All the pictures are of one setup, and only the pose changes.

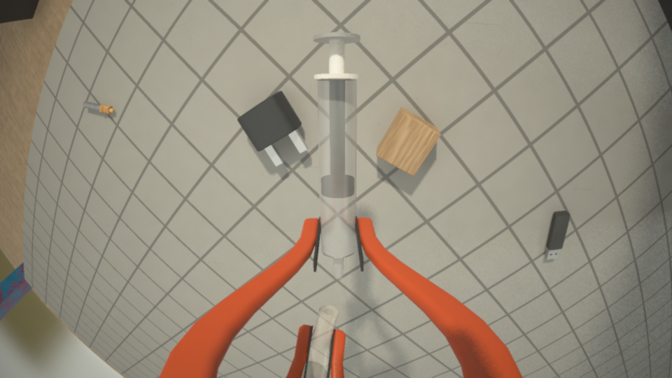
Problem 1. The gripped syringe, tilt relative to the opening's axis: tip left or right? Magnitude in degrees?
Right, 13°
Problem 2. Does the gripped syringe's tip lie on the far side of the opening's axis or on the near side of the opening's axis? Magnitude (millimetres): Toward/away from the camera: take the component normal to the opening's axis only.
Near side, 1.9 mm
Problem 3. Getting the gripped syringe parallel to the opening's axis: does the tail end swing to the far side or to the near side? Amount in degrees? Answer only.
Near side, 2°
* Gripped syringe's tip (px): (338, 277)
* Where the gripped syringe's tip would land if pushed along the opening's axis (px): (328, 314)

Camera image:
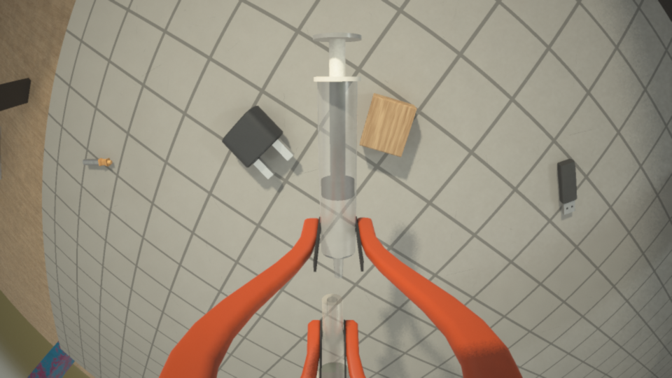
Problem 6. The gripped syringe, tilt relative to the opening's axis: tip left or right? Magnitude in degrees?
0°
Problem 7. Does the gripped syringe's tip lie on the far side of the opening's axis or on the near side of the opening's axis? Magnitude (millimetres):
Near side, 0.1 mm
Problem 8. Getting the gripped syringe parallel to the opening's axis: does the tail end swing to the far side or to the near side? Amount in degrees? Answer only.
Far side, 4°
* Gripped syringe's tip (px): (338, 276)
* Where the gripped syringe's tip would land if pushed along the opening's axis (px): (338, 299)

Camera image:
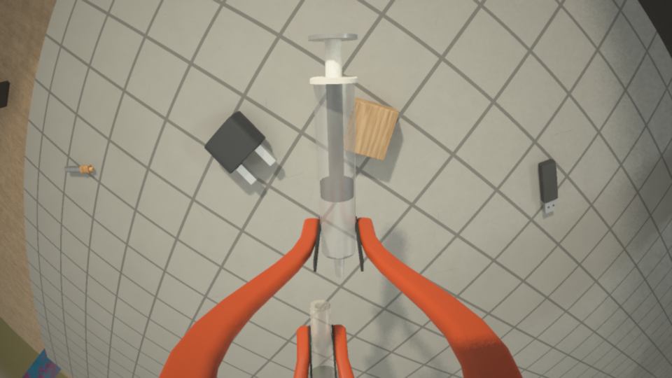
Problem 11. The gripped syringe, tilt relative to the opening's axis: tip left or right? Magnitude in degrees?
Right, 1°
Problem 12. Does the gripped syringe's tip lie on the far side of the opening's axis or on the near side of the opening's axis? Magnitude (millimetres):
Far side, 0.4 mm
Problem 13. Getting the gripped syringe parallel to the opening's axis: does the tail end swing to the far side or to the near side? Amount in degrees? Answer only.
Far side, 6°
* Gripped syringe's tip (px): (339, 275)
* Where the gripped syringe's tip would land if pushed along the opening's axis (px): (339, 304)

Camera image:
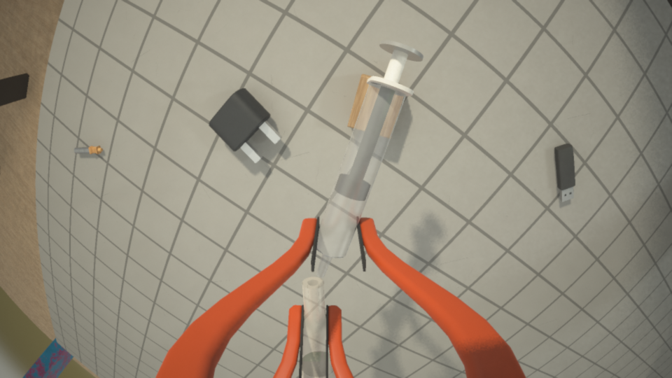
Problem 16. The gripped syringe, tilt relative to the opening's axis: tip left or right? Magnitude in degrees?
Left, 19°
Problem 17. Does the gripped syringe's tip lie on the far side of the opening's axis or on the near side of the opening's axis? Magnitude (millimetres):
Far side, 0.5 mm
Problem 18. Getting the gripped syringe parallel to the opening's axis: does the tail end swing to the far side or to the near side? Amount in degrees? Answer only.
0°
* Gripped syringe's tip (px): (320, 275)
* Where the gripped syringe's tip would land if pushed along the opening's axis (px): (320, 281)

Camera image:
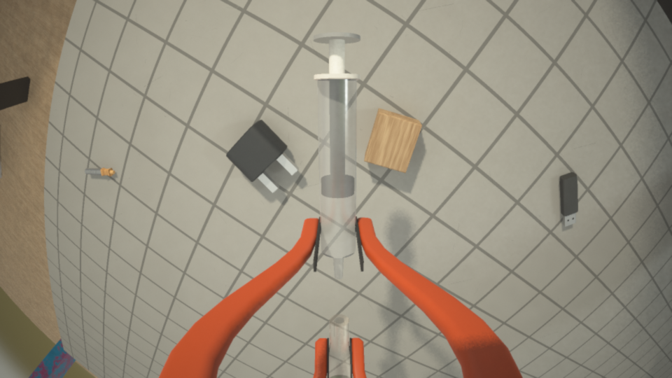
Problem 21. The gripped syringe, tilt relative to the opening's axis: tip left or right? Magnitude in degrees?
0°
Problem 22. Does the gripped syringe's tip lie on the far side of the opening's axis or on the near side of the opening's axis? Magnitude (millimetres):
0.0 mm
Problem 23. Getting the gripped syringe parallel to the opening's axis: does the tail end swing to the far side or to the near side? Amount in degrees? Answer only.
0°
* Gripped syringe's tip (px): (338, 277)
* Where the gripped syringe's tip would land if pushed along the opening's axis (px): (339, 320)

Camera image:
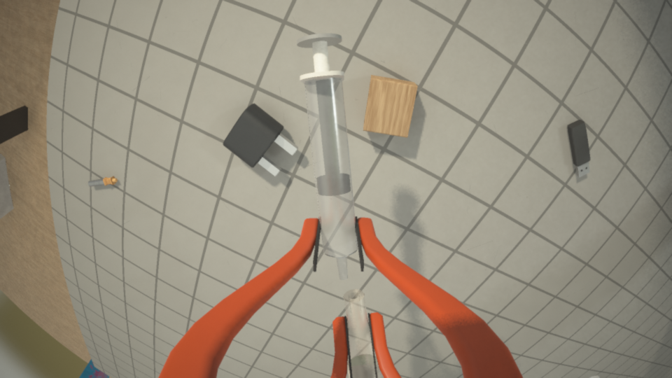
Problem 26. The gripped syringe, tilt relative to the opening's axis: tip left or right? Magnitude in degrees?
Left, 3°
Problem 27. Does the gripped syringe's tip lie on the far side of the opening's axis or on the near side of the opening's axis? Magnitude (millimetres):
Near side, 0.9 mm
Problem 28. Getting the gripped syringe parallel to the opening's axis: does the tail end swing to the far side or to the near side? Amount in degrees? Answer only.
Near side, 6°
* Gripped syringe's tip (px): (343, 277)
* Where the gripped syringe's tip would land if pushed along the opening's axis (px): (346, 297)

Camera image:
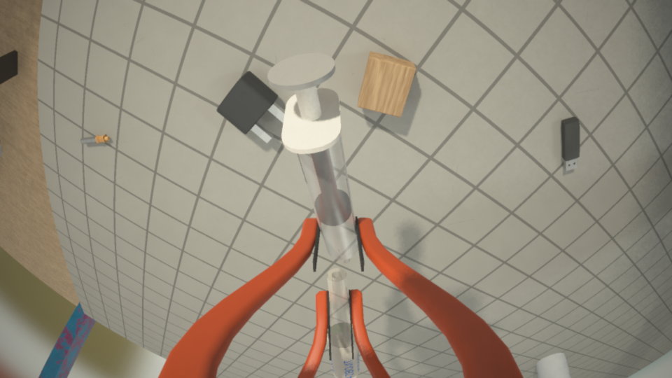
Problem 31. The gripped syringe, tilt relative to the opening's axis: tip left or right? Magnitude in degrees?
Right, 5°
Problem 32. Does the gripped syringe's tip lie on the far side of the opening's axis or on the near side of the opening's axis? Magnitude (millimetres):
Far side, 0.4 mm
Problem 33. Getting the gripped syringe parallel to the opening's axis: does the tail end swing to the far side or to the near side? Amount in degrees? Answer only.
Far side, 19°
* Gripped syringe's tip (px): (346, 260)
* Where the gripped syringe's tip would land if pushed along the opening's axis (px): (347, 273)
